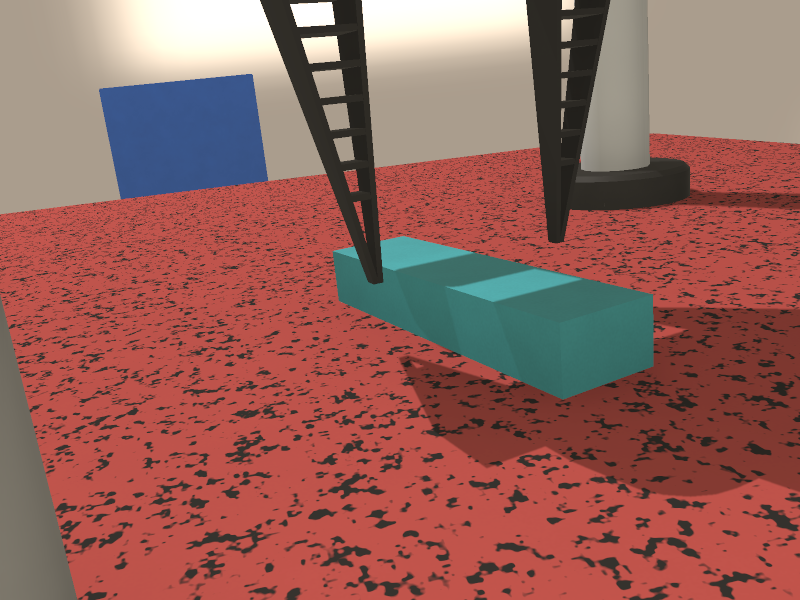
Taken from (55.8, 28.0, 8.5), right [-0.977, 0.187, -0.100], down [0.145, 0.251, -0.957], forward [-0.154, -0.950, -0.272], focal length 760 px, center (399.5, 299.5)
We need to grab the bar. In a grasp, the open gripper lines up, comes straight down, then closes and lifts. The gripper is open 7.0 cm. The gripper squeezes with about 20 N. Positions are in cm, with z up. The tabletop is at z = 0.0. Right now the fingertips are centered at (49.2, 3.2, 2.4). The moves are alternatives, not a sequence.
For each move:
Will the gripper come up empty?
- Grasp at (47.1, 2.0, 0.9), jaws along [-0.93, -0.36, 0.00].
Yes
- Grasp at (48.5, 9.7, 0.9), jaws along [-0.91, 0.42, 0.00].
Yes
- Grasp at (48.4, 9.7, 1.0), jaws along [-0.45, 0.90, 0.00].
Yes
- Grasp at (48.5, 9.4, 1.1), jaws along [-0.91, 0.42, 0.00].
Yes
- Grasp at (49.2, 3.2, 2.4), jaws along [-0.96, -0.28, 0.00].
Yes
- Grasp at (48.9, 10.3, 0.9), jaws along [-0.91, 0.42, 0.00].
Yes
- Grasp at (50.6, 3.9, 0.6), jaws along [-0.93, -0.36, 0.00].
No
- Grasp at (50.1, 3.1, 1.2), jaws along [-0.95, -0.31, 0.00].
No
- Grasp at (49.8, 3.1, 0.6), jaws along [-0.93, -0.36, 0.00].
No
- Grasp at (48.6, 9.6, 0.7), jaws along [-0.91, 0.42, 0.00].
Yes
